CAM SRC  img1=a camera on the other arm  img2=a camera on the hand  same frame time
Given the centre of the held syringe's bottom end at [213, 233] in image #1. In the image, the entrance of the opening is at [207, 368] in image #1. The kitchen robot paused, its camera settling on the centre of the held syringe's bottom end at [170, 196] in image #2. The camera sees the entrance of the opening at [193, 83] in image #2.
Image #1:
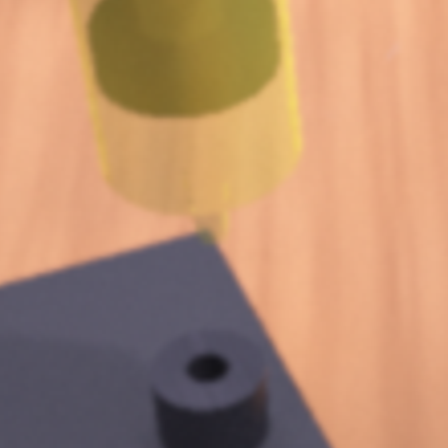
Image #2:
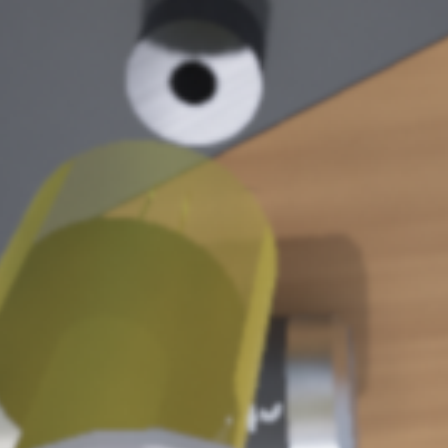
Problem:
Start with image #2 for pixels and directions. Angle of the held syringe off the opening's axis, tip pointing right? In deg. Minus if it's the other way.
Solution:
+3
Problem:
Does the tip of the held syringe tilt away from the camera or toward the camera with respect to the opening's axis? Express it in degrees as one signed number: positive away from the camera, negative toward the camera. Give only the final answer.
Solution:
+1
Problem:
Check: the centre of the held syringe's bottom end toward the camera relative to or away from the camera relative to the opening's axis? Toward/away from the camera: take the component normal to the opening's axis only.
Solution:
Away
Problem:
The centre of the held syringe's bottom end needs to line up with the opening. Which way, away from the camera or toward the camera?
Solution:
Toward
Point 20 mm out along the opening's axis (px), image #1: [195, 251]
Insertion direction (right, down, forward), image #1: [0.04, 0.78, 0.63]
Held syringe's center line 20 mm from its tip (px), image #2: [136, 294]
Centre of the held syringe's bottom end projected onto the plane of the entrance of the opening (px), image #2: [193, 103]
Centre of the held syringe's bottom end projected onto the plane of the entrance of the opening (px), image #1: [226, 370]
